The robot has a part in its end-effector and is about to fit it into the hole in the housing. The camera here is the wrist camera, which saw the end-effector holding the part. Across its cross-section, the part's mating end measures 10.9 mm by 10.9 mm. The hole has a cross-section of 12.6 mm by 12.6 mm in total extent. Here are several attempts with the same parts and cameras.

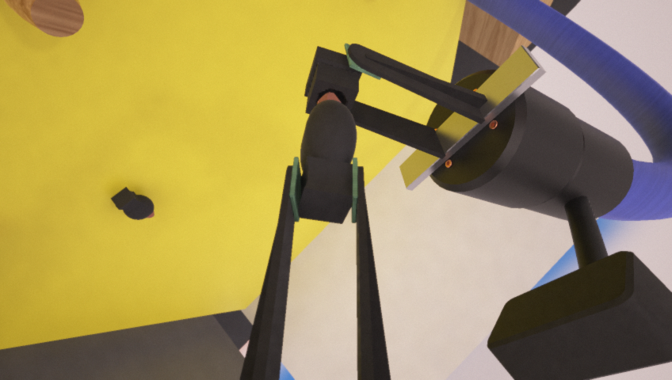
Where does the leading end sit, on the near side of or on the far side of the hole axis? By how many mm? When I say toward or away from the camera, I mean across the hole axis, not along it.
near side, 3.1 mm

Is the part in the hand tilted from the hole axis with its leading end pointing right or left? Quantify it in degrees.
left, 1°
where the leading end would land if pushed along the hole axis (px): [330, 96]
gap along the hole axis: 0.4 mm

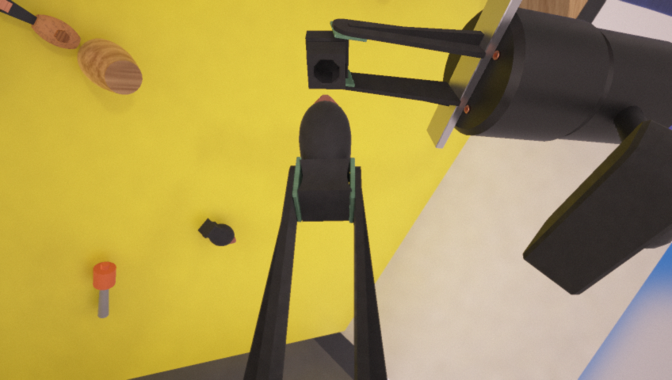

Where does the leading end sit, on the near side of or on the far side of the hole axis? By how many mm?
near side, 3.1 mm

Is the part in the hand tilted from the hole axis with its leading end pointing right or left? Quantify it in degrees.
left, 3°
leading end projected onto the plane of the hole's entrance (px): [328, 66]
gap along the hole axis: 28.7 mm

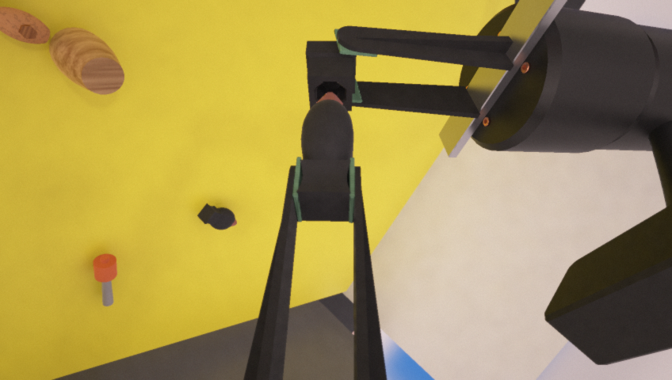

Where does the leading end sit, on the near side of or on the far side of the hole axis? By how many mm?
far side, 0.4 mm

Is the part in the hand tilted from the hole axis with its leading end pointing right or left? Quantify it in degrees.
0°
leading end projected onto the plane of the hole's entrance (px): [330, 95]
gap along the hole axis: 1.1 mm

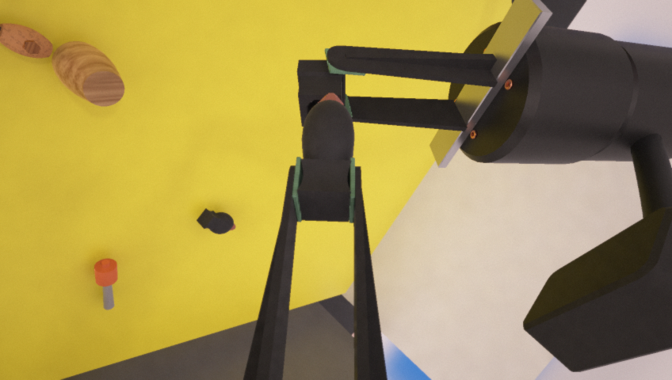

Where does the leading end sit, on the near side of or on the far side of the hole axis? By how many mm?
near side, 8.6 mm

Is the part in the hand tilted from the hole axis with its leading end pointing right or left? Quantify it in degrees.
0°
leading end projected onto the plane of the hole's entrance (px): [331, 97]
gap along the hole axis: 0.2 mm

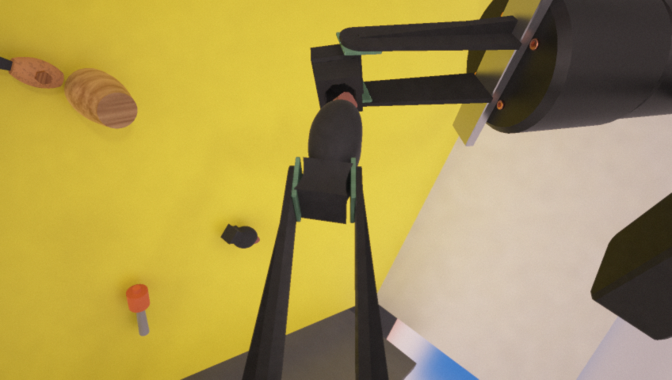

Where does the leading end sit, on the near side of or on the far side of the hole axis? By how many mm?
near side, 0.5 mm

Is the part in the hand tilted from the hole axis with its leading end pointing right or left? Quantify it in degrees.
right, 13°
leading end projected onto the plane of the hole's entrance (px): [346, 95]
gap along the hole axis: 0.7 mm

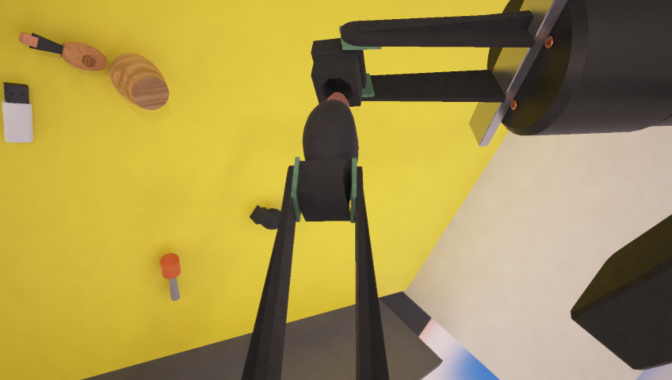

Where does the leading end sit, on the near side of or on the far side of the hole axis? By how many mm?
near side, 0.2 mm

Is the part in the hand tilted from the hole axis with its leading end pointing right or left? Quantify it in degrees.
0°
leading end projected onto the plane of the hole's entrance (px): [338, 91]
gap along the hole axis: 3.6 mm

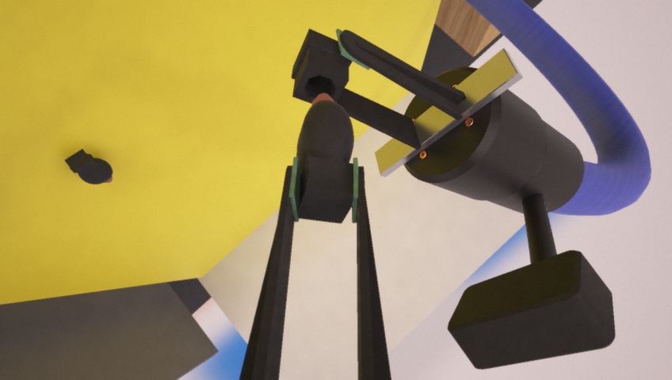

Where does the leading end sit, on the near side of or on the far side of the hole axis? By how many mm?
far side, 0.8 mm

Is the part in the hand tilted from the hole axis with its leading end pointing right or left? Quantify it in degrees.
left, 3°
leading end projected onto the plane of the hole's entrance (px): [324, 90]
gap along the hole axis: 4.6 mm

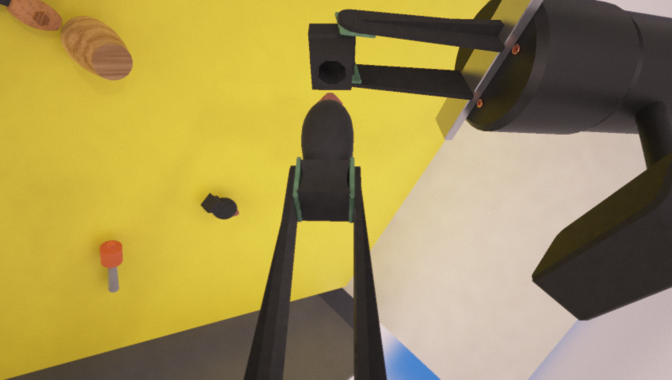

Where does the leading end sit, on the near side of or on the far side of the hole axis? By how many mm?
0.0 mm

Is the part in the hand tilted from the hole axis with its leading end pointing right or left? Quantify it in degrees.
0°
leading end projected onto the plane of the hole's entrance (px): [331, 73]
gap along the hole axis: 16.2 mm
